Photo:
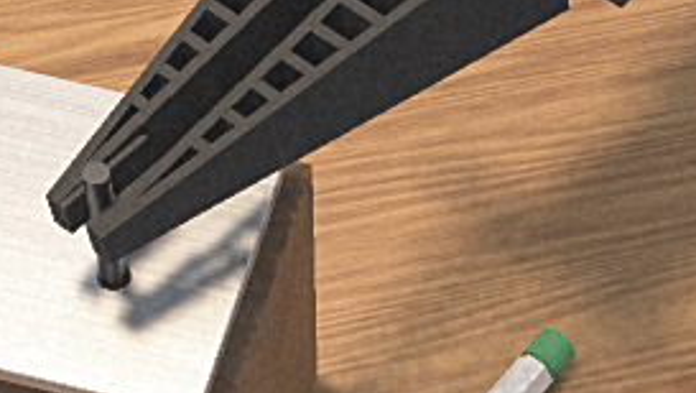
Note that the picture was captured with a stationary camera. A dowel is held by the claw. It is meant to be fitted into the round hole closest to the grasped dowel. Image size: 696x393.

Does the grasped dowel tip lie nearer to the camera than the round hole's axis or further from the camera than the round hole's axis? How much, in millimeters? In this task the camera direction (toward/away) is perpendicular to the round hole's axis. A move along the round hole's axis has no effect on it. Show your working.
Leading end at (111, 270), round hole at (114, 275)
Gap along the axis ≈ 1.0 mm
Pushed straight in, it lands at (112, 273)
Its miss has a component of 2.6 px further from the camera
Scale that way ≈ 4.03 px/mm
Offset = 2.6 / 4.03 = 0.6 mm
=> 0.6 mm further
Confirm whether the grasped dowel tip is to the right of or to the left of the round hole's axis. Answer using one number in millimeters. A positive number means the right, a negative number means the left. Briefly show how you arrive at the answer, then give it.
Leading end at (111, 270), round hole at (114, 275)
Gap along the axis ≈ 1.0 mm
Pushed straight in, it lands at (112, 273)
Its miss has a component of 1.7 px to the left
Scale that way ≈ 4.75 px/mm
Offset = 1.7 / 4.75 = 0.4 mm
=> -0.4
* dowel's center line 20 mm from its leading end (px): (103, 218)
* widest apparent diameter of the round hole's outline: 33 px
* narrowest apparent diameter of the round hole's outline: 28 px
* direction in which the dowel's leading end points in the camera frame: [0.00, 0.47, 0.88]
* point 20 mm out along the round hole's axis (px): (105, 223)
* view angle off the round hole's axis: 32°
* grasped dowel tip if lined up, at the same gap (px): (114, 272)
